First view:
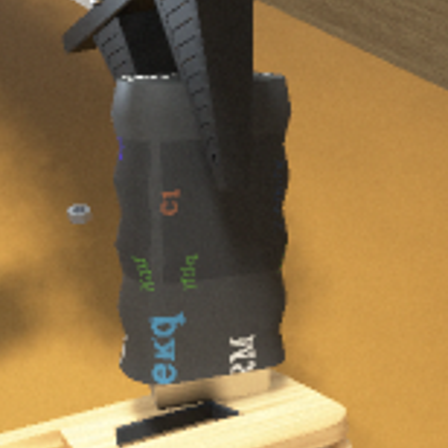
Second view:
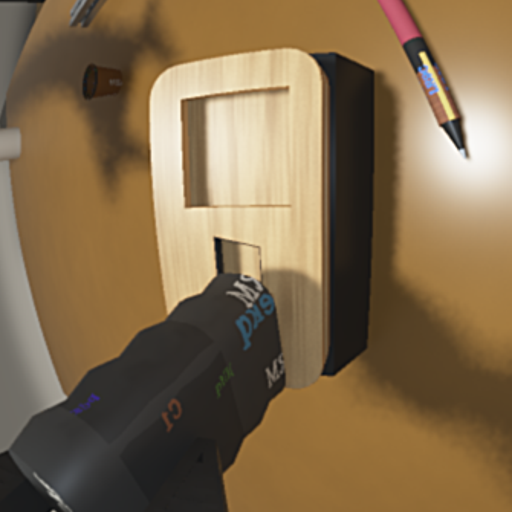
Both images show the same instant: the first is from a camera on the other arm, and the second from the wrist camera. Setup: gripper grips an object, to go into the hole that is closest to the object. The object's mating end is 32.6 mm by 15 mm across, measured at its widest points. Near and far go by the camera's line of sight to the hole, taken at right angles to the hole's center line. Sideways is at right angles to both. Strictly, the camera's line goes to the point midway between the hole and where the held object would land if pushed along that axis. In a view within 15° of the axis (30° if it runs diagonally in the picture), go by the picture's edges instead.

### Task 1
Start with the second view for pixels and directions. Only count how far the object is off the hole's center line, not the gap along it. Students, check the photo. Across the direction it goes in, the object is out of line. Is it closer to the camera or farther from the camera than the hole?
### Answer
Farther

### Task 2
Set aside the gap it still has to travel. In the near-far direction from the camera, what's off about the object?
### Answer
It's too far from the camera.

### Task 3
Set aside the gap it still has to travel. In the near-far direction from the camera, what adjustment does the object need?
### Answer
Move it nearer the camera.

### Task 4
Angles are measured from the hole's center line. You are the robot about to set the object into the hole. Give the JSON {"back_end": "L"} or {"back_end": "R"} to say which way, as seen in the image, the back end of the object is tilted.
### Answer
{"back_end": "L"}

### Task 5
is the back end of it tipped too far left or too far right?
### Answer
left

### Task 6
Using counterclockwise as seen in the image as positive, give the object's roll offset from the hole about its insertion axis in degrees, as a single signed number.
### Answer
2

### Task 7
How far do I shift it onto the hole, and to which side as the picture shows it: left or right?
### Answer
14.0 mm to the left

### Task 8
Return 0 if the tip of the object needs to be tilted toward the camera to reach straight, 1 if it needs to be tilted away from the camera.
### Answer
1

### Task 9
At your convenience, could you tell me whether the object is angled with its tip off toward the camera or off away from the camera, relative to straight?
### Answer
Toward

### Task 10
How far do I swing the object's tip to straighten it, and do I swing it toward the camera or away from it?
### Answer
11°, away from the camera
